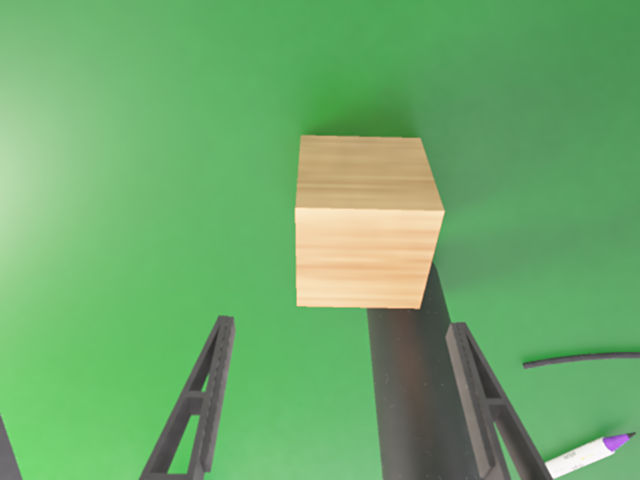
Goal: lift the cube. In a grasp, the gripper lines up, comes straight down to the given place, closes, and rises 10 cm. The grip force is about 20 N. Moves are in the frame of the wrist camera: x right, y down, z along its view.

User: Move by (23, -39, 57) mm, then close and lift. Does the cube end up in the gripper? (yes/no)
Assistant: no

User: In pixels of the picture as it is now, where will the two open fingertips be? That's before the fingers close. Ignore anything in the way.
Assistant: (316, 202) and (464, 207)

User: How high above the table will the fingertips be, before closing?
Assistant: 3 mm

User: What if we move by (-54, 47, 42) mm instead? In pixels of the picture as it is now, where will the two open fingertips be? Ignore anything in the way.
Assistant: (114, 428) and (275, 432)

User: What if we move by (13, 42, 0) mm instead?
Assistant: (280, 470) and (492, 474)

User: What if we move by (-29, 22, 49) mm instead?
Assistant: (185, 355) and (340, 359)
